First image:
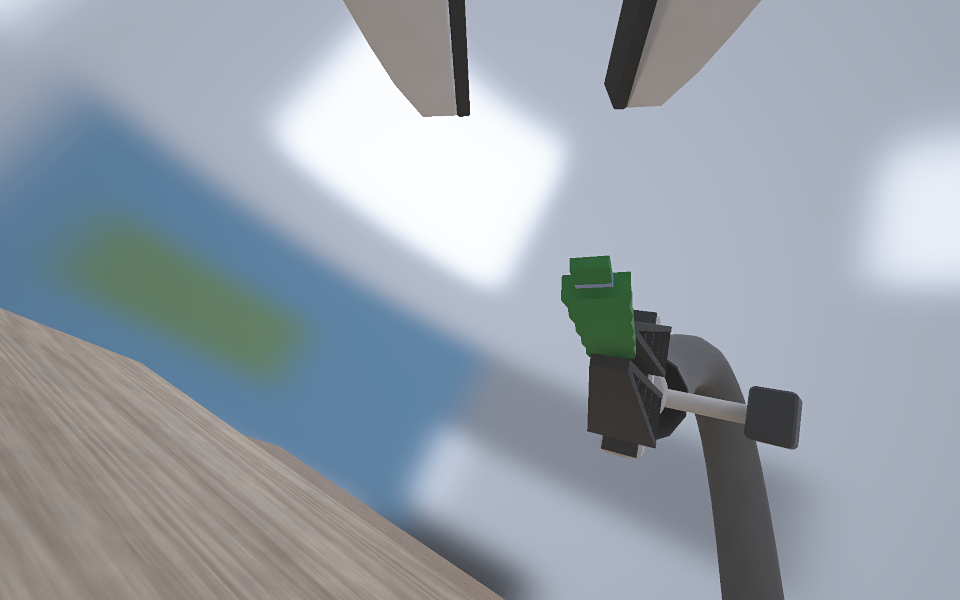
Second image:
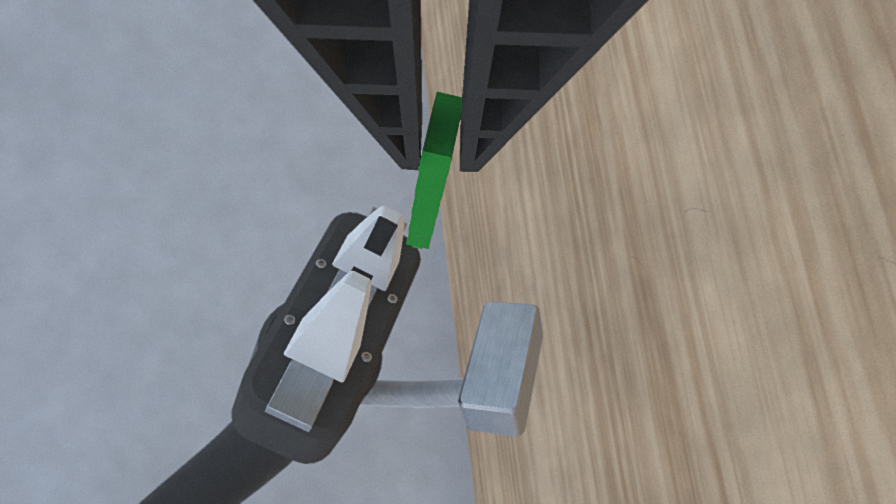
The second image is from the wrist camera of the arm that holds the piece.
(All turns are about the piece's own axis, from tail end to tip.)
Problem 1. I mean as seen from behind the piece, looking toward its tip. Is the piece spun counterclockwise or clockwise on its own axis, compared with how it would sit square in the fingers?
clockwise
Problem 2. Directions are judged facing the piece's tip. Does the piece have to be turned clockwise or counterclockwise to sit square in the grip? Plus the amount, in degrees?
10° clockwise
